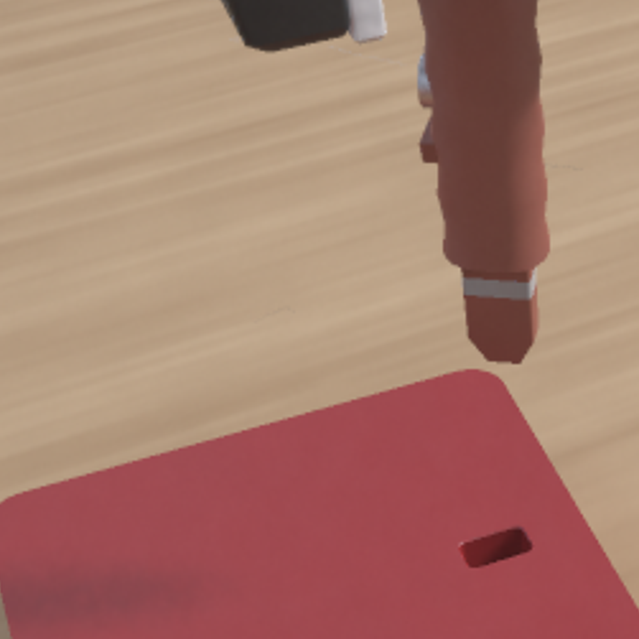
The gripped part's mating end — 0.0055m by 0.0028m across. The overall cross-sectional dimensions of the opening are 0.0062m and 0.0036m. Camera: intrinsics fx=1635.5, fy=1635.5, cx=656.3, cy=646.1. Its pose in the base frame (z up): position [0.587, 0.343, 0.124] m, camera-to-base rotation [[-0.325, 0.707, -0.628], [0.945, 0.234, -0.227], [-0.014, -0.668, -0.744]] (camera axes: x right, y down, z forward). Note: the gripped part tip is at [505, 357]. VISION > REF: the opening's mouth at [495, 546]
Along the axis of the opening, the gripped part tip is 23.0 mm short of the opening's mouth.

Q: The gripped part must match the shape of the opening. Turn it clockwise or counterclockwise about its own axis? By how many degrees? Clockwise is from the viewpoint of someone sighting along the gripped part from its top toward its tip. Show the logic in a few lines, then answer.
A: Across its tip, its midline runs from [488, 355] to [522, 358]
Matched to the opening, that would run from [489, 361] to [521, 353]
So it's rolled about 30° clockwise
Answer: 30° counterclockwise
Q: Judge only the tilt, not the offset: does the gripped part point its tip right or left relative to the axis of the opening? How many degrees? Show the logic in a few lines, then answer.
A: Tip at [505, 357]
20 mm back along its center line: [488, 136]
If it were straight, that would be at [482, 137]
The difference has a component of 6.2 px right
At about 13.75 px/mm, that's 6.2 / 13.75 = 0.5 mm
Its top leans asin(0.5 / 20) = 1° that way, so its tip points left
Answer: 1° left
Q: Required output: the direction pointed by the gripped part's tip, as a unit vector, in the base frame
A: [0.02, -0.02, -1.00]
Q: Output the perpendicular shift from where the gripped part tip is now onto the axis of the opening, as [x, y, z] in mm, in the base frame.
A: [-0.3, -3.2, 0.0]
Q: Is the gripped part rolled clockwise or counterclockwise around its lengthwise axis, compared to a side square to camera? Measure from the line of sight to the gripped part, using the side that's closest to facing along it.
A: Clockwise
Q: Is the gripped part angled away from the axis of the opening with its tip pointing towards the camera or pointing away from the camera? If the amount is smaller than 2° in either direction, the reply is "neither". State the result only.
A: neither
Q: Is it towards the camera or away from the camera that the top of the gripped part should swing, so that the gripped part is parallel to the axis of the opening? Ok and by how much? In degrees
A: 0°
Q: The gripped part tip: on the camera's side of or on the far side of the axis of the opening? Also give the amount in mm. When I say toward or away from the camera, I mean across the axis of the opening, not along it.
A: 1.7 mm to the camera's side
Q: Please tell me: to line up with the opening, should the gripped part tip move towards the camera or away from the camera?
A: Away
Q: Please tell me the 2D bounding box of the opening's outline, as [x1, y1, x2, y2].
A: [460, 526, 530, 566]
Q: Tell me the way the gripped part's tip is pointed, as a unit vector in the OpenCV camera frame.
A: [-0.01, 0.67, 0.74]
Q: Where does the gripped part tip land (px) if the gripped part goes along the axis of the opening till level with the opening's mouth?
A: [525, 556]
